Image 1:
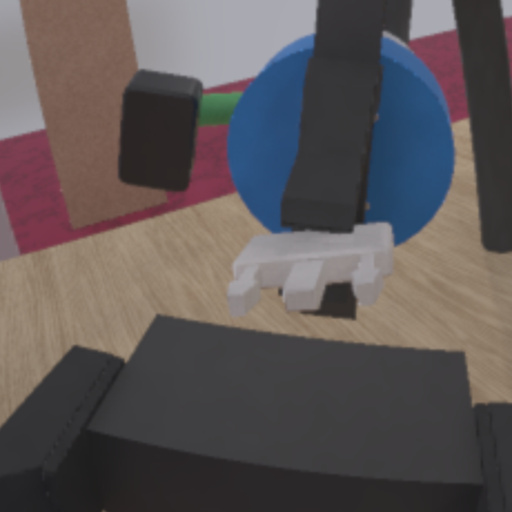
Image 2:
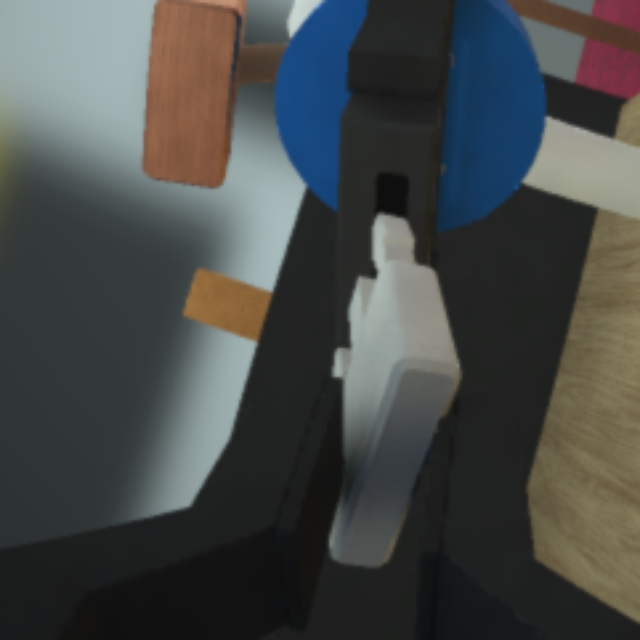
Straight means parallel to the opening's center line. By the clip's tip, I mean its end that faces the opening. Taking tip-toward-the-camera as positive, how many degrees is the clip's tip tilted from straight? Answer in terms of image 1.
10 degrees
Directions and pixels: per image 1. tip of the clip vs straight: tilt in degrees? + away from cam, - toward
-10°
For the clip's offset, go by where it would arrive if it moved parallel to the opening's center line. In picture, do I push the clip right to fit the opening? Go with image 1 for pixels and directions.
Yes
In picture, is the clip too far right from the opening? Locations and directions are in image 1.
No
